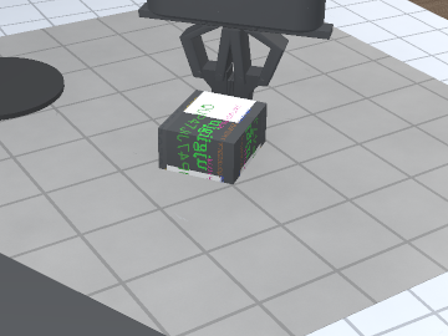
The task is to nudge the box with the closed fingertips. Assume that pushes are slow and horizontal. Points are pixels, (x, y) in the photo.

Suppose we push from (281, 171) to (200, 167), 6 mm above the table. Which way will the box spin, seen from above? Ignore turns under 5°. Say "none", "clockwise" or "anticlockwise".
clockwise
